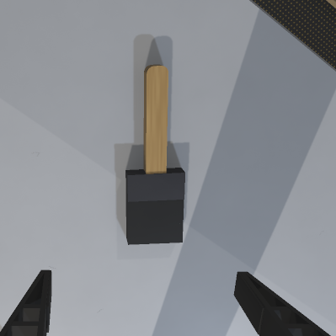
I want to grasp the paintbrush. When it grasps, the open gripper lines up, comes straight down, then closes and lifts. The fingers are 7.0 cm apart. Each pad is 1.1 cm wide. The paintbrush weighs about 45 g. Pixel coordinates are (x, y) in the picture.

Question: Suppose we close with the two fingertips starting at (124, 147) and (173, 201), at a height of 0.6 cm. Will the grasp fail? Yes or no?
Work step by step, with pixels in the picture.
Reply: Way in: a finger hits the paintbrush at (170, 207).
Answer: Yes
